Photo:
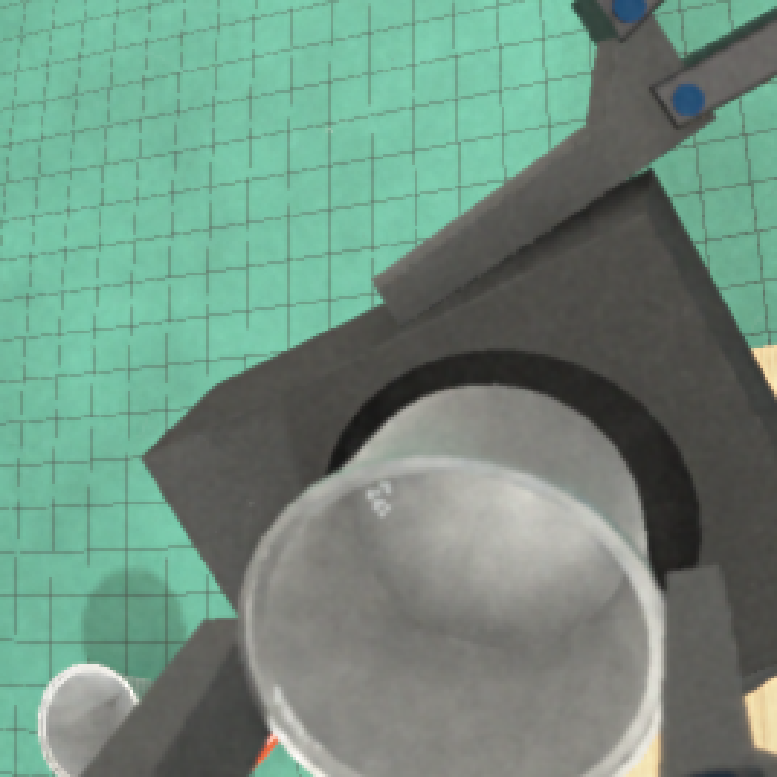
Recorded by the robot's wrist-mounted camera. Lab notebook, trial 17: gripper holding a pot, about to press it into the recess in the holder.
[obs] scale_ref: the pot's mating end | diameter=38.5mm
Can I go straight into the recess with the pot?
Yes. It's lined up and straight, so slide it straight in.
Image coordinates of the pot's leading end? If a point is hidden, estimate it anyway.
(494, 522)
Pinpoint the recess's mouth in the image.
(508, 529)
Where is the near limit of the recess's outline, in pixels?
(560, 358)
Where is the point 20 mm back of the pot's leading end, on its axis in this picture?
(473, 587)
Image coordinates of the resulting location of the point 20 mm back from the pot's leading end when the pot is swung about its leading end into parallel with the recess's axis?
(473, 587)
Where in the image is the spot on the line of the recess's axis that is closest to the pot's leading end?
(505, 538)
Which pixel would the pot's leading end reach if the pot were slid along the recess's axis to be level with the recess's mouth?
(496, 514)
